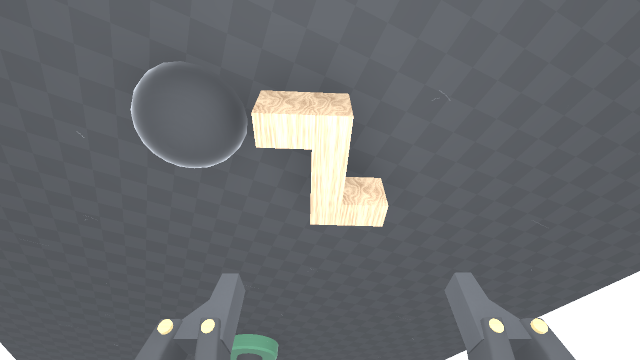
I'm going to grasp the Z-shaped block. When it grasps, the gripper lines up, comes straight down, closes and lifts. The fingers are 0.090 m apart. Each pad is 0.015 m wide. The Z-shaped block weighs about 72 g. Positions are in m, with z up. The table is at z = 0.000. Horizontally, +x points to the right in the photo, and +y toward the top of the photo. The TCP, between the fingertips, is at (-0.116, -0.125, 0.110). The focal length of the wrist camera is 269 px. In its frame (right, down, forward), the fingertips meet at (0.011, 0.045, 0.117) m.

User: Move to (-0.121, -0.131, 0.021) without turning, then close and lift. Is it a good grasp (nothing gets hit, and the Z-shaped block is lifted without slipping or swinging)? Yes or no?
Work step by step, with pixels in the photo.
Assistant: Open fingertips: (265, 169) and (393, 168)
Their height above the table: 0.021 m
Way in: clear.
The fingers overlap it by 0.011 m from their tips.
Width at the pads: 0.022 m
Once gripped, the pads press on it head-on.
Weight: about 72 g
Center of mass: (327, 165), 0.001 m horizontally from the middle of where it's gripped
The pads can hold that.
Answer: Yes

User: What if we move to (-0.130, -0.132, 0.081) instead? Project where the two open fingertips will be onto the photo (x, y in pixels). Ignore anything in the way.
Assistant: (230, 238) and (399, 238)

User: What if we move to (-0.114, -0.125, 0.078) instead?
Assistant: (258, 226) and (430, 225)

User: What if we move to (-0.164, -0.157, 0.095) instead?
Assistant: (172, 286) and (334, 285)

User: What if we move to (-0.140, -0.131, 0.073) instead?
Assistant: (216, 226) and (378, 225)
